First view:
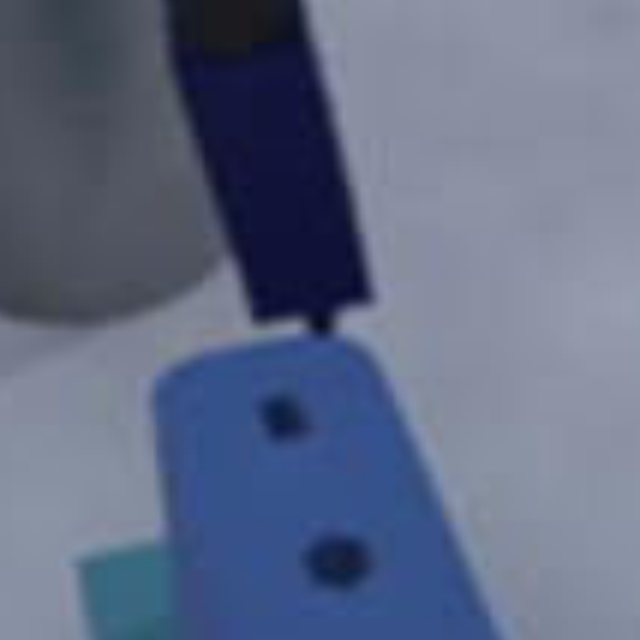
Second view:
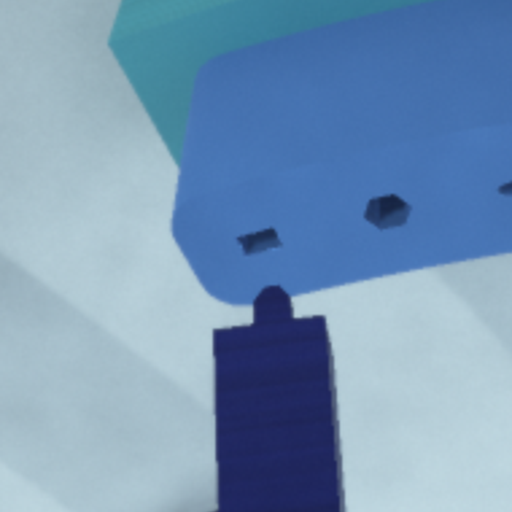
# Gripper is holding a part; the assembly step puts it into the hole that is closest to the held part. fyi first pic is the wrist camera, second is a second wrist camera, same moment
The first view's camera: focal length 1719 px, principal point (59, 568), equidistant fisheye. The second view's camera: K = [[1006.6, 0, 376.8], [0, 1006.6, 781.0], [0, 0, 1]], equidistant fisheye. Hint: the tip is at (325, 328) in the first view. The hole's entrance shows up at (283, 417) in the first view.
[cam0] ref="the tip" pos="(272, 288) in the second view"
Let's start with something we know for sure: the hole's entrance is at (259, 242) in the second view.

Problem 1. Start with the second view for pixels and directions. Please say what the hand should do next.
Tilt the part's back end 4° to the left and 10° toward the viewer, pivoting on its tip. Roll it 11° anticlockwise, as seen from its back end. Move the part 1.6 mm to the left and 3.4 mm away from the viewer. Then guide it straight in.
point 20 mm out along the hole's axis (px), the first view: (275, 211)
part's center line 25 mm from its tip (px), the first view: (244, 46)
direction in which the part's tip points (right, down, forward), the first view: [0.30, 0.57, 0.77]
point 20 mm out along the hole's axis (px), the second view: (252, 376)
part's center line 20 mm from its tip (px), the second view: (281, 463)
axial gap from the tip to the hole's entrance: 11.0 mm
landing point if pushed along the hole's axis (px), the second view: (275, 219)
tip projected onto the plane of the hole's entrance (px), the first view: (326, 436)
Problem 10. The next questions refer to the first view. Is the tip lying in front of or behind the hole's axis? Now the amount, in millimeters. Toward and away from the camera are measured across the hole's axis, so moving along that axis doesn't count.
in front, 2.0 mm
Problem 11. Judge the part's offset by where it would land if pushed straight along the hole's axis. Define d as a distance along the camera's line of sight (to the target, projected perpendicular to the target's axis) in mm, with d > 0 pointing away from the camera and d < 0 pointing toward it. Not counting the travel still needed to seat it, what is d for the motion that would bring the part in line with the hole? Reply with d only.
2.0
